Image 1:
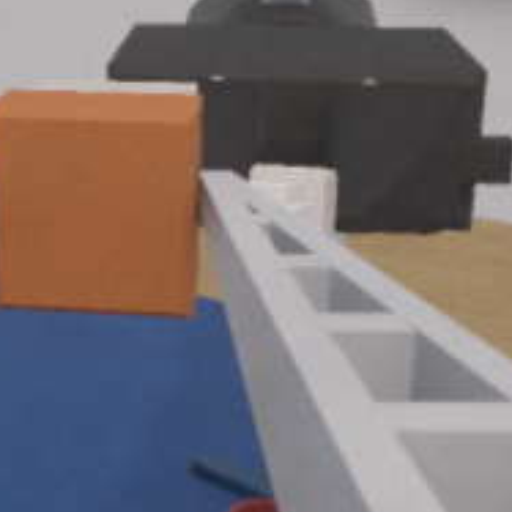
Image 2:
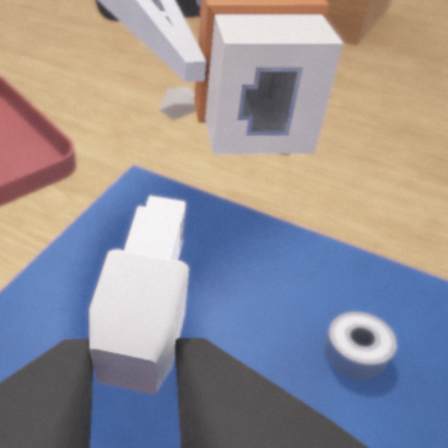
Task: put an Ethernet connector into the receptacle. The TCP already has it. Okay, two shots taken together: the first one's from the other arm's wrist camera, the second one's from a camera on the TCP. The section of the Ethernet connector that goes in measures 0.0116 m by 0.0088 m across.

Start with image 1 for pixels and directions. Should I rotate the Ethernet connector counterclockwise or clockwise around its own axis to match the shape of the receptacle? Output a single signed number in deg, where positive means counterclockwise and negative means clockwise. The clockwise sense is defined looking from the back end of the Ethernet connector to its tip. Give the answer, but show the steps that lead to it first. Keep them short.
Across its tip, its midline runs from (262, 254) to (267, 183)
Matched to the receptacle, that would run from (262, 254) to (267, 183)
So it's rolled about 0°
Final answer: 0
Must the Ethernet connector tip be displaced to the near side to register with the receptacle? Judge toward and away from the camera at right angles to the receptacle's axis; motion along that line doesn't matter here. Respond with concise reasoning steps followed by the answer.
Image 1: tip at (264, 218), receptacle at (120, 157)
Image 2: tip at (166, 218), receptacle at (273, 102)
Let g be the gap along the axis, d the offset away from image 1's camera, and s the offset to the right in image 1
s ≈ 23.6 mm
In image 1 it looks 2.2 mm out along the axis: 0.26 g - 0.92 d + 0.28 s = 2.2
In image 2 it looks 10.1 mm out along the axis: 0.47 g + 0.83 d - 0.31 s = 10.1
Solving: g = 19.1 mm, d = 10.2 mm
Final answer: yes
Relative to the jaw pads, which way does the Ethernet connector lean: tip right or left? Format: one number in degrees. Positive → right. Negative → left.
-14
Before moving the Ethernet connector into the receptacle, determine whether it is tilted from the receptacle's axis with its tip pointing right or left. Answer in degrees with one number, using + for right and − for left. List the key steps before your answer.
Tip at (264, 218)
30 mm back along its center line: (301, 214)
If it were straight, that would be at (263, 173)
The difference has a component of 45.3 px right
At about 5.31 px/mm, that's 45.3 / 5.31 = 8.5 mm
Its back end leans asin(8.5 / 30) = 16° that way, so its tip points left
Final answer: -16
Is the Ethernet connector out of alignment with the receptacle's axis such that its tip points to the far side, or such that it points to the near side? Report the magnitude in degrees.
near side, 12 degrees
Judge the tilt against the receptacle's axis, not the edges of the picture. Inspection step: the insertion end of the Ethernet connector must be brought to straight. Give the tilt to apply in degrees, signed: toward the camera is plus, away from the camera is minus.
-12°
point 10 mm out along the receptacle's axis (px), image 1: (128, 142)
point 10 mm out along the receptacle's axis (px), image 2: (283, 126)
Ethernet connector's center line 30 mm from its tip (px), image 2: (128, 357)
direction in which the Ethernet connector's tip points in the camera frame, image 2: [0.23, -0.84, 0.49]
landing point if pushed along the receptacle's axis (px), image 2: (162, 166)
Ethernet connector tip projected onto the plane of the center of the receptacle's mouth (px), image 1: (265, 256)
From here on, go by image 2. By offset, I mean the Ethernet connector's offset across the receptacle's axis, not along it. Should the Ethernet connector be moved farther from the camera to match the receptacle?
No
